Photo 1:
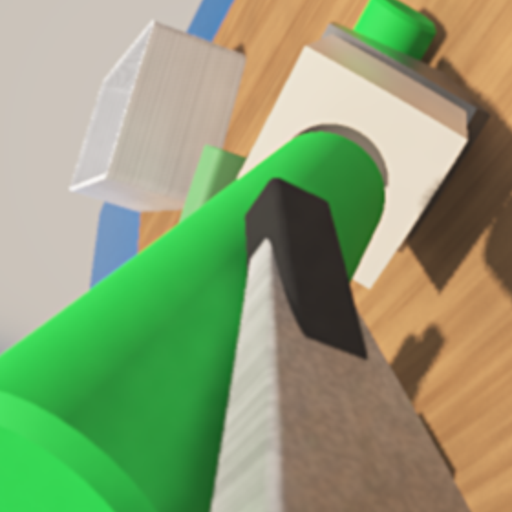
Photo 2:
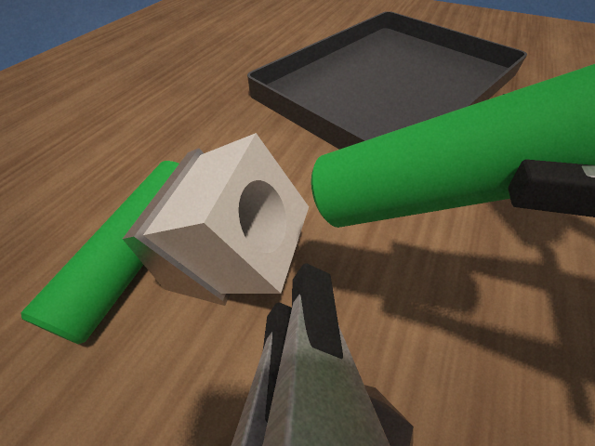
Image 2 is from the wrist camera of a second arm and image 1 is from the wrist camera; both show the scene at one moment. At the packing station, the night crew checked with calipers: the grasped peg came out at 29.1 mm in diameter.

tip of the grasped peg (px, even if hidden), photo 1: (325, 191)
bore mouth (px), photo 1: (331, 179)
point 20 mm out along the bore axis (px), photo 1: (316, 203)
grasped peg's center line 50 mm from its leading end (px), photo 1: (249, 282)
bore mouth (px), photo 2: (264, 216)
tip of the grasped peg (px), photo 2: (328, 192)
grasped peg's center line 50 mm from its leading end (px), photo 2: (471, 156)
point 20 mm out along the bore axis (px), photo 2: (303, 209)
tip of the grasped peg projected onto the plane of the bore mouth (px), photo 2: (271, 204)
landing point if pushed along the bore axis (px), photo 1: (346, 158)
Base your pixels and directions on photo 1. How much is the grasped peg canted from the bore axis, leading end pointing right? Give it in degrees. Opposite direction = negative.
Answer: 2
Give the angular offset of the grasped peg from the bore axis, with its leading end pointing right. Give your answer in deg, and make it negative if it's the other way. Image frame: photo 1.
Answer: 2
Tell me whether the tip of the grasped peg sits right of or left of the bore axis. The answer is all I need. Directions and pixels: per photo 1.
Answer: right
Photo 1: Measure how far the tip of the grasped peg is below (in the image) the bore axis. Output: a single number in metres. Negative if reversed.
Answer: -0.007
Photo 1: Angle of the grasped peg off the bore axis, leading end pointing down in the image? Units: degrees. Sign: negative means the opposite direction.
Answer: 1
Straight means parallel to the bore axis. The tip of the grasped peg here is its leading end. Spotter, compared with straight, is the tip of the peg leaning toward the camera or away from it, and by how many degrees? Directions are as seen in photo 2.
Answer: Away from the camera, 2°
